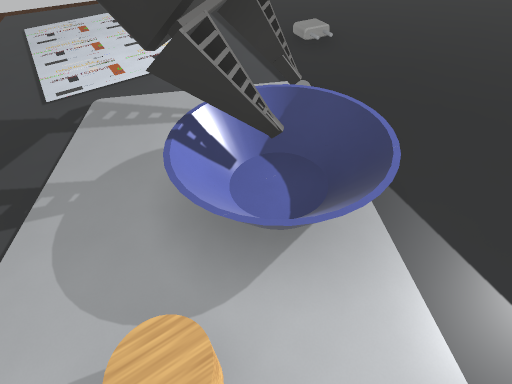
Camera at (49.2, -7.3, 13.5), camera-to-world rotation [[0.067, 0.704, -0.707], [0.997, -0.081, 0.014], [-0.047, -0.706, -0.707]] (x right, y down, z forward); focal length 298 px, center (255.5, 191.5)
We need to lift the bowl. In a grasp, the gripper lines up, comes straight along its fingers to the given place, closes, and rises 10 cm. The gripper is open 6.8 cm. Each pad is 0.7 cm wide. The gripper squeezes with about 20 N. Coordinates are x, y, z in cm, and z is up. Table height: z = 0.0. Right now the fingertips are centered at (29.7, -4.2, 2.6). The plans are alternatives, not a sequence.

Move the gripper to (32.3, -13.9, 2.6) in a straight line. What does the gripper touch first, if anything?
The bowl

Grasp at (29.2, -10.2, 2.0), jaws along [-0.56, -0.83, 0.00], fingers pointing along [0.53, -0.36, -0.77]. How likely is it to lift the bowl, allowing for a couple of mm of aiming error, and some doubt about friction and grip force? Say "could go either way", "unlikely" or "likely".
unlikely

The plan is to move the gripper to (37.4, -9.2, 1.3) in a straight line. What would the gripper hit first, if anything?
The bowl
